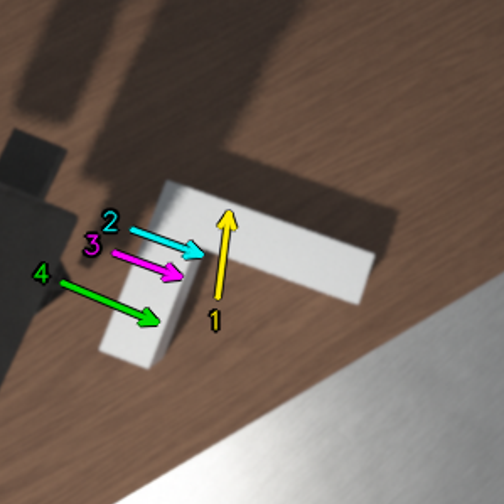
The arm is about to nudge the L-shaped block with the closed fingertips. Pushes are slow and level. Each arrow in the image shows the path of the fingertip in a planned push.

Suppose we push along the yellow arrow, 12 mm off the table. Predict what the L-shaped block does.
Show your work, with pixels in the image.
The push goes from (217, 297) to (228, 213).
In the image, it goes mostly up.
The center of mass is at (223, 262).
The push's line passes through the center of mass.
Pushing up, through the center of mass, slides it with almost no turn.
Answer: It slides along with almost no turn.
